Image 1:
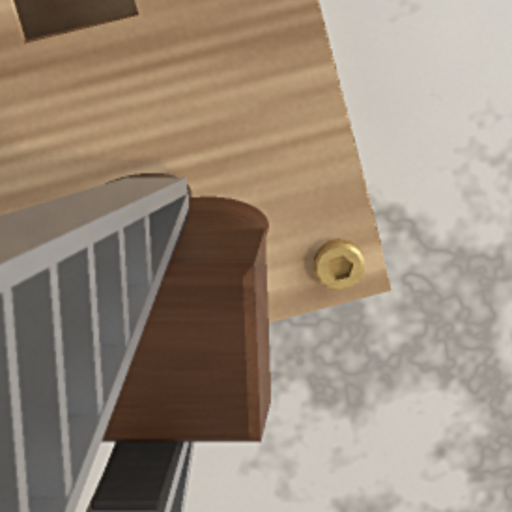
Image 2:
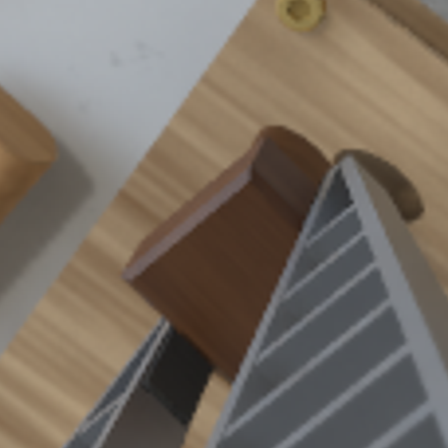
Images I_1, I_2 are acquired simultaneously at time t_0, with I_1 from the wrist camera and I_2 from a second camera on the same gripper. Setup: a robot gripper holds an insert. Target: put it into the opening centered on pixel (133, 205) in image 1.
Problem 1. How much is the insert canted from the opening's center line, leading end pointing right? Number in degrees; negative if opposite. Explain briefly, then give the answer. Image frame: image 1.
Leading end at [209, 224]
30 mm back along its center line: [162, 345]
If it were straight, that would be at [203, 332]
The difference has a component of 38.9 px left
At about 10.31 px/mm, that's 38.9 / 10.31 = 3.8 mm
Its tail end leans asin(3.8 / 30) = 7° that way, so its leading end points right
=> 7
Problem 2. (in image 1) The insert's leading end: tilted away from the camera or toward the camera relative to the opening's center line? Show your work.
If it were straight, the insert would be seen about 21° from end-on
It's seen about 25° from end-on
Its tail end leans 25 - 21 = 4° away from the camera, so its leading end points toward the camera
=> Toward
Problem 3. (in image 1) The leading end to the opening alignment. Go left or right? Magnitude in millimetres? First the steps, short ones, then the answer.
Leading end at [209, 224], opening at [133, 205]
Gap along the axis ≈ 11.5 mm
Pushed straight in, it lands at [211, 191]
Its miss has a component of 76.3 px right
Scale that way ≈ 8.31 px/mm
Offset = 76.3 / 8.31 = 9.2 mm
=> Left, 9.2 mm
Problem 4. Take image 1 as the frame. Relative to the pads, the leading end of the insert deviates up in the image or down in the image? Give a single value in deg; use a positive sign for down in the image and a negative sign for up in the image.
0
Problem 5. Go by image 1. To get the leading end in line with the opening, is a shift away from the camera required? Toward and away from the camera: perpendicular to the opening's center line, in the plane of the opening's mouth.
Yes
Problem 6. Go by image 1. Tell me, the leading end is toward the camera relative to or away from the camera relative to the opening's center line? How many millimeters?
Toward, 2.8 mm
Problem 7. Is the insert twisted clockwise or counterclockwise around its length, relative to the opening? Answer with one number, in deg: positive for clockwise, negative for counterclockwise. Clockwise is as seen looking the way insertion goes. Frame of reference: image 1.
13
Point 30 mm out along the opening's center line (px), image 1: [114, 303]
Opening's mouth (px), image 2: [377, 187]
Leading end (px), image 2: [299, 167]
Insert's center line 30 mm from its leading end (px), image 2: [251, 276]
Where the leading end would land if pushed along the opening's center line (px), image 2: [324, 139]
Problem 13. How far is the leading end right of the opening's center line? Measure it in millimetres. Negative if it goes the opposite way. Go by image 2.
-7.2
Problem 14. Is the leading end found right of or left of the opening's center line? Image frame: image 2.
Left
